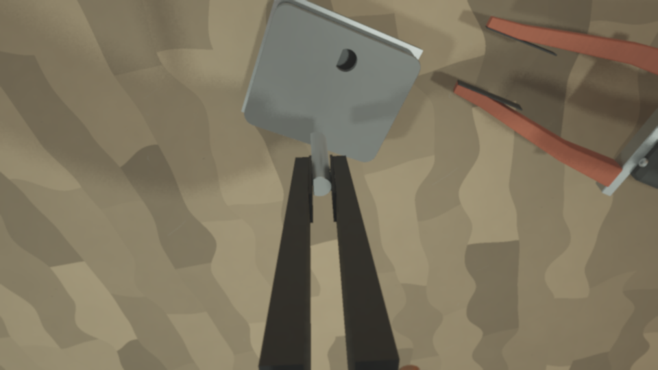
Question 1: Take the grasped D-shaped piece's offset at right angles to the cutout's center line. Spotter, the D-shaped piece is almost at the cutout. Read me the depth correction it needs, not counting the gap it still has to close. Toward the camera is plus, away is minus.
+36.2 mm
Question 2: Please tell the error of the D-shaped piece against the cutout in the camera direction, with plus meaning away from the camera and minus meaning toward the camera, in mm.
+36.2 mm
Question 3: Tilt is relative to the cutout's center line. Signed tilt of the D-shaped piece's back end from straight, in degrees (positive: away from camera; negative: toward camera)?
+3°
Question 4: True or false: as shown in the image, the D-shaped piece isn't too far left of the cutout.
False
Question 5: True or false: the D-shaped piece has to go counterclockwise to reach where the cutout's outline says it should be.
False.
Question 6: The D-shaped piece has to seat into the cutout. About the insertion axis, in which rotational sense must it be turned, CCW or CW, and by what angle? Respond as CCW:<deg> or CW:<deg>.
CW:23
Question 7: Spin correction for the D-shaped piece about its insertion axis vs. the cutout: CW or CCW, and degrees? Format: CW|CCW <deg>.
CW 23
